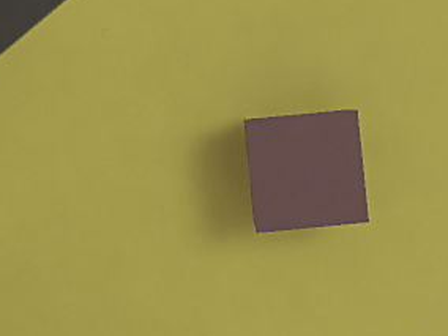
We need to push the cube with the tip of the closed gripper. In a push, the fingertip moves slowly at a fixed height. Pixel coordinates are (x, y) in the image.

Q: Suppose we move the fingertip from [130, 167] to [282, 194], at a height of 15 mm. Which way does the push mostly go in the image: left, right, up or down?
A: right

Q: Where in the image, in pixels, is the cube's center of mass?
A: [303, 168]

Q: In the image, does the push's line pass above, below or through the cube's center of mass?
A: Below it

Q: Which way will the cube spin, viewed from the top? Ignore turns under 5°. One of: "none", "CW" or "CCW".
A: CCW
